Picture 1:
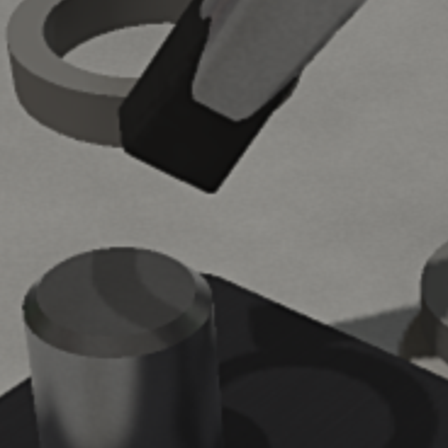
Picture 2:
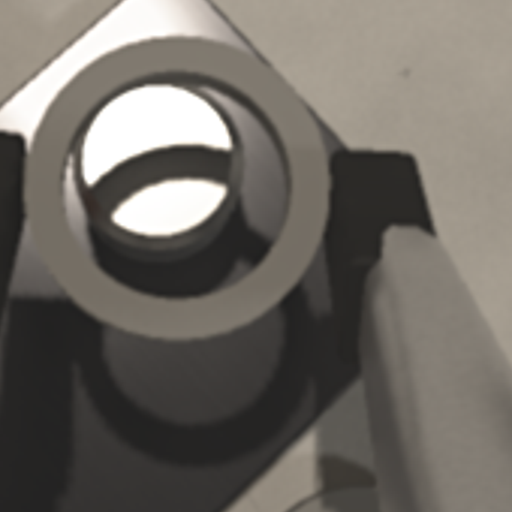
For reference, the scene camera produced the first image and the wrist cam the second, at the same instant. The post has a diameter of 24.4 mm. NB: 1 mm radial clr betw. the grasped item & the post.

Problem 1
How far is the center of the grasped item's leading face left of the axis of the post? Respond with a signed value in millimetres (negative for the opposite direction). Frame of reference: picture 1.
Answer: -7.8

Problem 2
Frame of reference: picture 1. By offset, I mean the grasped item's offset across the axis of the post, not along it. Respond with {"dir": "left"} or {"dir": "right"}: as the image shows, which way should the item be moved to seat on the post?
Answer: {"dir": "left"}

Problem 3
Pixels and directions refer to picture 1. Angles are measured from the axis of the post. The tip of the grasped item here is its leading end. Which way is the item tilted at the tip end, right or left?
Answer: Right

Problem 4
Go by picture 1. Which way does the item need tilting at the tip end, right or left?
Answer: Left

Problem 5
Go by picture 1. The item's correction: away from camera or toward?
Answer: Toward the camera.

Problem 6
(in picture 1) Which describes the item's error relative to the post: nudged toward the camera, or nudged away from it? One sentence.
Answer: It's nudged away from the camera.
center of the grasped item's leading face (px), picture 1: [159, 75]
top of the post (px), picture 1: [116, 290]
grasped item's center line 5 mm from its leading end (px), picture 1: [154, 39]
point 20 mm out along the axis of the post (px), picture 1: [102, 158]
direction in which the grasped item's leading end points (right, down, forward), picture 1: [-0.02, 0.75, 0.66]
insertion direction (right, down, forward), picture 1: [-0.05, 0.75, 0.66]
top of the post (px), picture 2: [158, 160]
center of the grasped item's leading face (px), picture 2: [175, 192]
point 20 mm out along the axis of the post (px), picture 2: [159, 138]
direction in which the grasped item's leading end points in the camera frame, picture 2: [-0.02, 0.25, 0.97]
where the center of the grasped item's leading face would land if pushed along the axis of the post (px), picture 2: [172, 217]
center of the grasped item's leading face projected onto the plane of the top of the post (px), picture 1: [176, 276]
